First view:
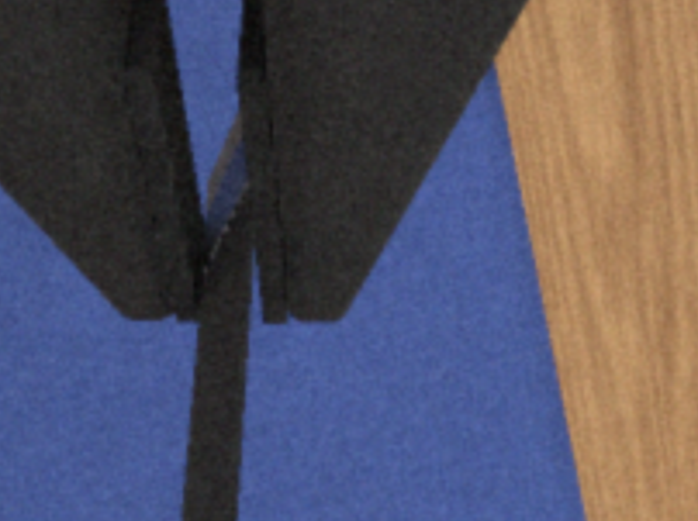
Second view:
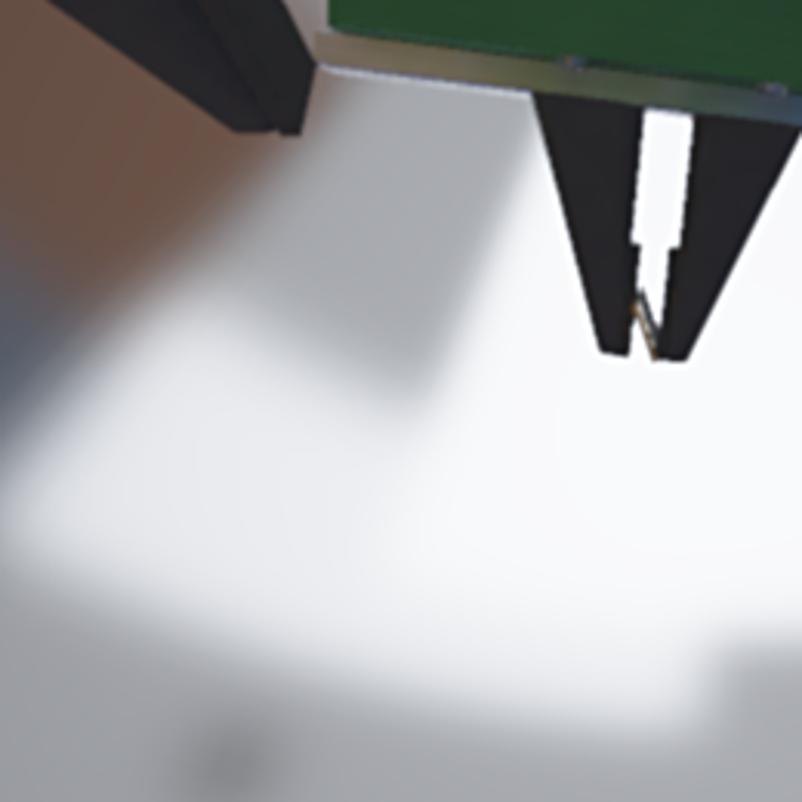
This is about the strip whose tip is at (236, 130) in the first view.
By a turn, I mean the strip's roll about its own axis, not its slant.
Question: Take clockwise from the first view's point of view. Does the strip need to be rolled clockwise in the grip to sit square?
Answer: No

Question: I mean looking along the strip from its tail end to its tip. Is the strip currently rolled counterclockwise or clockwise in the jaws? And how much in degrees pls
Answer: Clockwise, 25°

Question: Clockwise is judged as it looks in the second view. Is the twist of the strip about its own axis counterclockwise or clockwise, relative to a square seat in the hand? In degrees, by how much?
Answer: Counterclockwise, 25°

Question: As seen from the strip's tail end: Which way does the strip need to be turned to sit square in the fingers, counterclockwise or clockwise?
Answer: Counterclockwise

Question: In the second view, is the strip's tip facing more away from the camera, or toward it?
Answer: Toward
